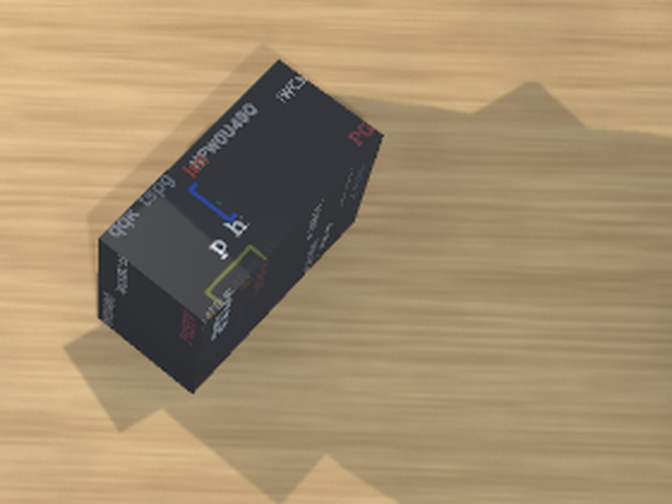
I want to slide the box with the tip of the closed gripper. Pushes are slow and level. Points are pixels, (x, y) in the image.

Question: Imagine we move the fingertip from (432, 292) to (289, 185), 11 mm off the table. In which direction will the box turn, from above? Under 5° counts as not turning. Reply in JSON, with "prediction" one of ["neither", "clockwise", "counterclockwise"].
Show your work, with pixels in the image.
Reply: In the image, it goes mostly left.
The center of mass is at (234, 229). Projected to the push's height, it's at (229, 255).
The push's line passes above the center of mass.
Pushing left, above the center of mass, turns it counterclockwise.
Answer: {"prediction": "counterclockwise"}
